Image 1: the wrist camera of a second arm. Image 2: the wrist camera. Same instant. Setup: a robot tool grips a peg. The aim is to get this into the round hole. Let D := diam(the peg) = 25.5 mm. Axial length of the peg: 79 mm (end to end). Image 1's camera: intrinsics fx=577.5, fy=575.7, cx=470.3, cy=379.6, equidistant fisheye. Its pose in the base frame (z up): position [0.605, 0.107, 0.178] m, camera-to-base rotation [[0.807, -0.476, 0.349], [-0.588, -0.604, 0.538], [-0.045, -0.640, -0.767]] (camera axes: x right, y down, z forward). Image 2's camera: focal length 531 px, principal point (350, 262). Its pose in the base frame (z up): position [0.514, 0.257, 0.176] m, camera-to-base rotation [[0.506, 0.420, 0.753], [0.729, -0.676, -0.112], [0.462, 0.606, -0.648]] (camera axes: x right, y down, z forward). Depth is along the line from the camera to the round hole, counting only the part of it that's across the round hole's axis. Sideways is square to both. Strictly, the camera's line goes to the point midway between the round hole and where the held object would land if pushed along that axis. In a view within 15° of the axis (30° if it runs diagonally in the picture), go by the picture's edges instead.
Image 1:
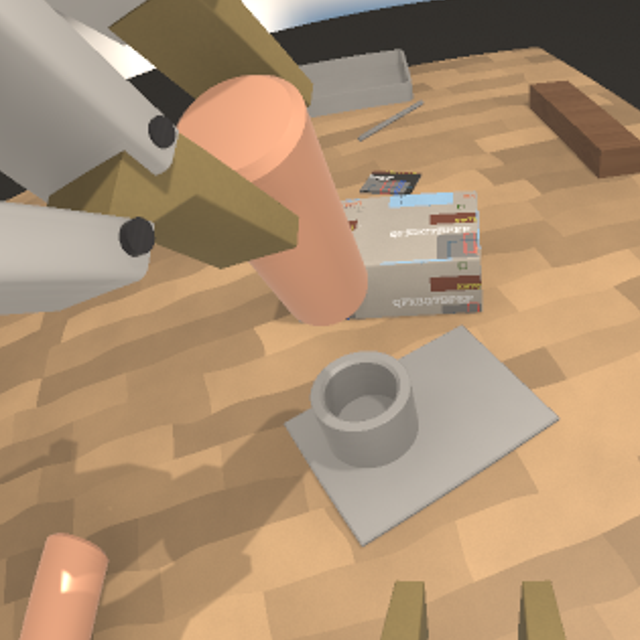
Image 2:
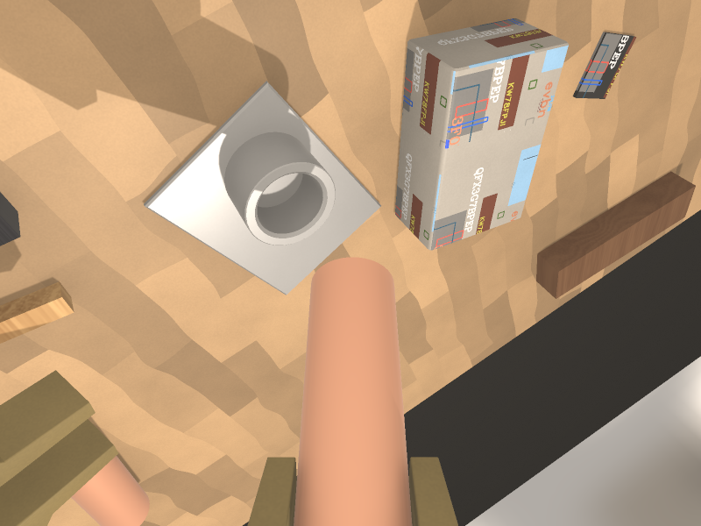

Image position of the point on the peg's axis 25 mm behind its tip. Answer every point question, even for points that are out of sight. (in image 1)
(305, 250)
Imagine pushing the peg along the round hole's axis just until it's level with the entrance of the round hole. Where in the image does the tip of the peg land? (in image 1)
(355, 386)
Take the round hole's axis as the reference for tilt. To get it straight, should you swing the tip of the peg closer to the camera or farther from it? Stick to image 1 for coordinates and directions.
closer
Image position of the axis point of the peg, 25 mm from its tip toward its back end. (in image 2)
(352, 348)
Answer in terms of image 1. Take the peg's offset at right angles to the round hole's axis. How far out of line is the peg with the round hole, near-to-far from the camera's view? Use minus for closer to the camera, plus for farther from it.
+1.3 mm
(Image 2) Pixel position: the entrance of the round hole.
(292, 206)
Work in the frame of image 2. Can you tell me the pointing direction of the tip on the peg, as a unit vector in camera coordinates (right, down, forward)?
[0.00, -0.72, 0.70]
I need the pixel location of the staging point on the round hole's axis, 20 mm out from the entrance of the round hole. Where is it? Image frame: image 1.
(347, 349)
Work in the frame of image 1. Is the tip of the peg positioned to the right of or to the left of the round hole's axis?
left
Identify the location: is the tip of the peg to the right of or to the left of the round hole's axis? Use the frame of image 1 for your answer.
left
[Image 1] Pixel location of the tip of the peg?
(326, 286)
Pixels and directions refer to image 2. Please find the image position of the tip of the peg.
(352, 281)
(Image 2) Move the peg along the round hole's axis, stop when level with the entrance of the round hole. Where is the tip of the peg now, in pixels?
(294, 202)
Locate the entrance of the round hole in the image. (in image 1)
(359, 388)
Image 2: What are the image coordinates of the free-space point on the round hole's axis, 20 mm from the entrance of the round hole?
(315, 237)
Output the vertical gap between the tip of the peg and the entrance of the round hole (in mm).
46.0 mm
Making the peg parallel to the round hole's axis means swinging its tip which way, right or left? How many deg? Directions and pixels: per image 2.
left, 26.2°
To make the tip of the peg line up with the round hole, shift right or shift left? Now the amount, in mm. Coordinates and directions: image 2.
left, 1.4 mm
